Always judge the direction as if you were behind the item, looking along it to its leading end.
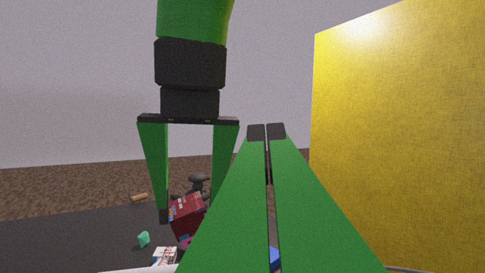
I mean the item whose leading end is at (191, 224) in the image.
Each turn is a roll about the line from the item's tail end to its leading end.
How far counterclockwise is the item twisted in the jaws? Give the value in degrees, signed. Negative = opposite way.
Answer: -19
